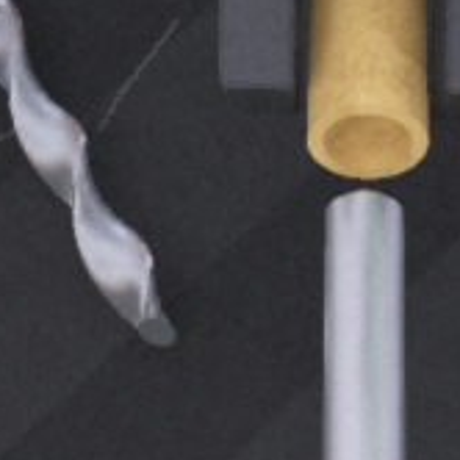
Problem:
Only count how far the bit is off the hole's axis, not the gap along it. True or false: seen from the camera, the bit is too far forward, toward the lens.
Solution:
False
